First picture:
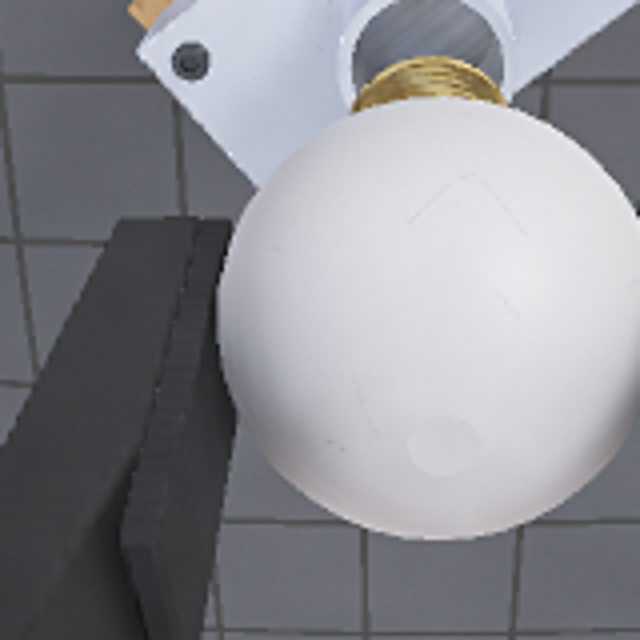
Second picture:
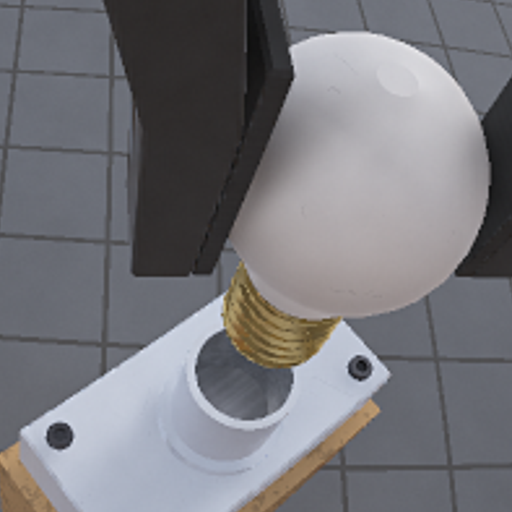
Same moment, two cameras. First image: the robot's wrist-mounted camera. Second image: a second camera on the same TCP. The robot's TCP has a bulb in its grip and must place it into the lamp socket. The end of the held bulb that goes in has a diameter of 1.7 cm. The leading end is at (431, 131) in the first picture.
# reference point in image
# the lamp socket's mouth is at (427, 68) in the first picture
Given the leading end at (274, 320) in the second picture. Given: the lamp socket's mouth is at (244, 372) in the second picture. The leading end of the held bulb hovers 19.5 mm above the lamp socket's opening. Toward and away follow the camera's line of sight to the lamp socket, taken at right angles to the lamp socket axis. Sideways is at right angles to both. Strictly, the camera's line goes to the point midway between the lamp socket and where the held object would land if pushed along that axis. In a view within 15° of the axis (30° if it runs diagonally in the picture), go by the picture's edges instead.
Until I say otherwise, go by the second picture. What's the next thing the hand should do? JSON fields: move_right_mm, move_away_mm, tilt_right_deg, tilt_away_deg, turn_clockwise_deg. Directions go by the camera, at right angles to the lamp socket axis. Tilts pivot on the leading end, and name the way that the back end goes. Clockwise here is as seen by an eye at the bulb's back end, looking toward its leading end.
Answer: {"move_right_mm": 0.0, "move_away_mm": -0.1, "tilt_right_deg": 0, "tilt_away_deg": 0, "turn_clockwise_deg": 0}
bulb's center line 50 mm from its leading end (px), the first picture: (443, 420)
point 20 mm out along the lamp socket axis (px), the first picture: (430, 134)
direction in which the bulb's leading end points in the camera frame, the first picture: [0.01, -0.33, 0.94]
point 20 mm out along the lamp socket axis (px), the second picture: (274, 319)
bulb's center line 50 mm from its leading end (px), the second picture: (389, 98)
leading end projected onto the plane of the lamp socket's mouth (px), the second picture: (244, 371)
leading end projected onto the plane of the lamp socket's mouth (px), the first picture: (427, 68)
